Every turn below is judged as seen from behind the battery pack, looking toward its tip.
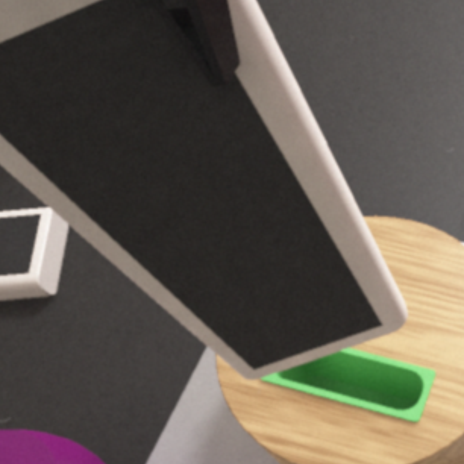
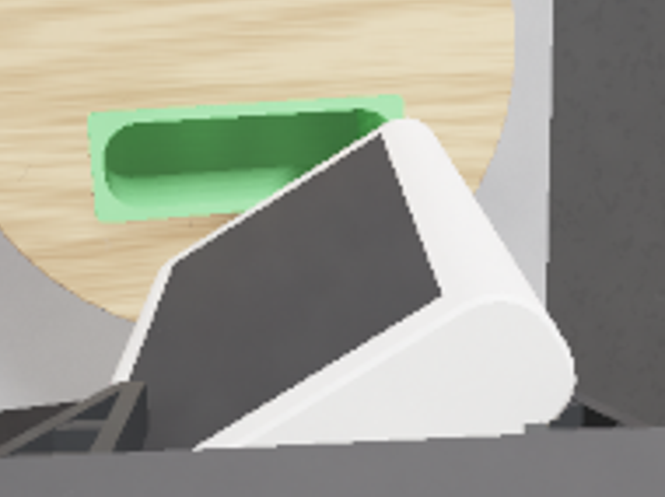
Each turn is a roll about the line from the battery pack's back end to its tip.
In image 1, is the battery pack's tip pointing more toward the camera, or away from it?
Away

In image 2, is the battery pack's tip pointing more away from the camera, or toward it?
Away

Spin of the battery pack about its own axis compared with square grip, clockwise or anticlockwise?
Anticlockwise
